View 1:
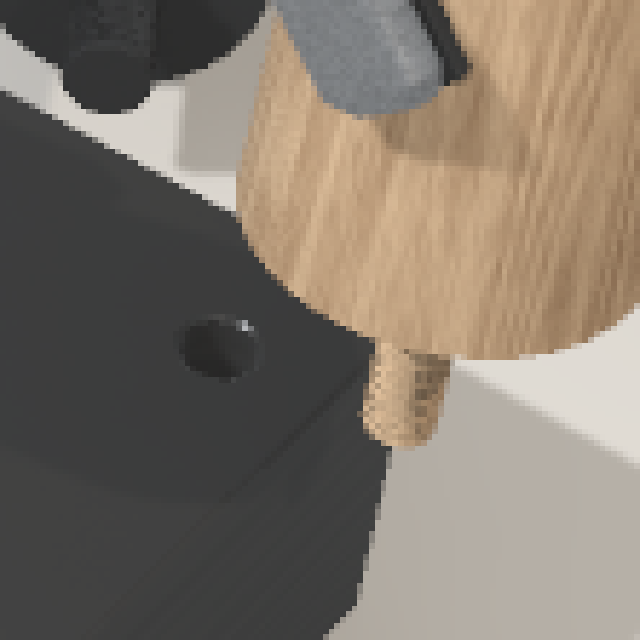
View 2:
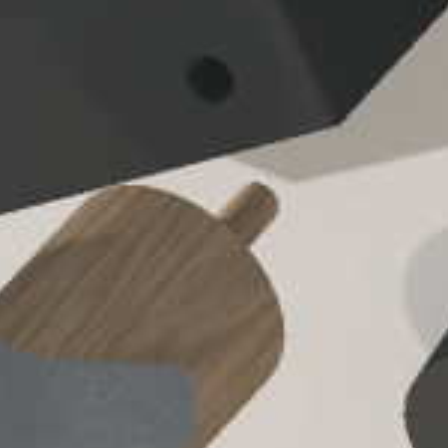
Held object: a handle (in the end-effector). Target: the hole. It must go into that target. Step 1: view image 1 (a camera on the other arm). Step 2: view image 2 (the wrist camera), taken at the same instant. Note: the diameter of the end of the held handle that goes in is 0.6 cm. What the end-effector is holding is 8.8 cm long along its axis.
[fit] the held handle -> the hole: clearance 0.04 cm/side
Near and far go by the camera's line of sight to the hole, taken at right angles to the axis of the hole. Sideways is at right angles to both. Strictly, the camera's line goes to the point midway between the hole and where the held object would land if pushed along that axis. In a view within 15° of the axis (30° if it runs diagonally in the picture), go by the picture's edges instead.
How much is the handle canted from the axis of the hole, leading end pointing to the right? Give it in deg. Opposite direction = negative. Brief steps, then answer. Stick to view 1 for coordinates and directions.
Leading end at (398, 423)
30 mm back along its center line: (462, 137)
If it were straight, that would be at (462, 137)
The difference has a component of 0.0 px to the right
At about 14.2 px/mm, that's 0.0 / 14.2 = 0.0 mm
Its back end leans asin(0.0 / 30) = 0° that way
=> 0
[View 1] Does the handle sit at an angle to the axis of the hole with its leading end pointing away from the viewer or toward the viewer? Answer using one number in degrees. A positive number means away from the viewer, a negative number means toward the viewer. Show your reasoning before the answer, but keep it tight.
Leading end at (398, 423)
30 mm back along its center line: (462, 137)
If it were straight, that would be at (462, 137)
The difference has a component of 0.0 px away from the viewer
At about 8.64 px/mm, that's 0.0 / 8.64 = 0.0 mm
Its back end leans asin(0.0 / 30) = 0° that way
=> 0
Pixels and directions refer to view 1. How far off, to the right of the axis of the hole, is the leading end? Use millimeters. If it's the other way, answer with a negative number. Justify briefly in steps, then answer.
Leading end at (398, 423), hole at (220, 346)
Gap along the axis ≈ 2.2 mm
Pushed straight in, it lands at (394, 442)
Its miss has a component of 188.9 px to the right
Scale that way ≈ 12.54 px/mm
Offset = 188.9 / 12.54 = 15.1 mm
=> 15.1
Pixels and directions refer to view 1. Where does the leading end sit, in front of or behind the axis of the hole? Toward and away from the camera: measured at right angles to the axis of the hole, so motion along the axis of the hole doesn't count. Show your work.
View 1: leading end at (398, 423), hole at (220, 346)
View 2: leading end at (261, 200), hole at (210, 81)
Let g be the gap along the axis, d the offset away from view 1's camera, and s the offset to the right in view 1
s ≈ 15.1 mm
In view 1 it looks -3.7 mm out along the axis: 0.72 g + 0.7 d - 0.03 s = -3.7
In view 2 it looks 5.2 mm out along the axis: 0.67 g - 0.74 d - 0.09 s = 5.2
Solving: g = 2.2 mm, d = -6.9 mm
=> in front
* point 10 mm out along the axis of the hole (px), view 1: (234, 258)
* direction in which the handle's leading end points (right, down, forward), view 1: [-0.02, 0.77, 0.64]
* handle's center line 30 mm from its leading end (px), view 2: (140, 331)
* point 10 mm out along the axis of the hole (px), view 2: (170, 118)
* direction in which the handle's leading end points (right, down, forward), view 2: [0.48, -0.62, 0.62]
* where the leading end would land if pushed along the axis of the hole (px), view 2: (269, 192)
